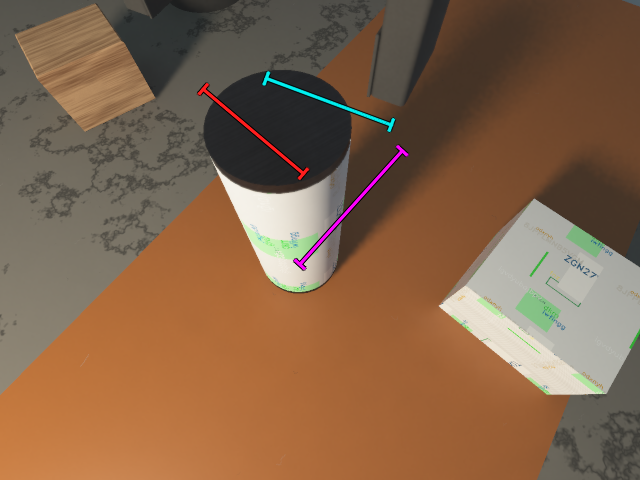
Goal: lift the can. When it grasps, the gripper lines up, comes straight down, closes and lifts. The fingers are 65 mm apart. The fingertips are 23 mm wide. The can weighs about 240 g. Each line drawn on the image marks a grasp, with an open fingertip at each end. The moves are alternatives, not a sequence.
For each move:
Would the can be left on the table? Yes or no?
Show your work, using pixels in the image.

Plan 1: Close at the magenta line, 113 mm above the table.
Open fingertips: [299, 264] and [402, 150]
Way in: clear.
The fingers overlap it by 21 mm from their tips.
They meet a corner or a slope.
That's too steep for friction to hold.
Answer: Yes

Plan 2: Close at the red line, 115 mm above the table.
Open fingertips: [203, 89] and [303, 173]
Way in: a finger hits the can at [324, 124].
Answer: Yes
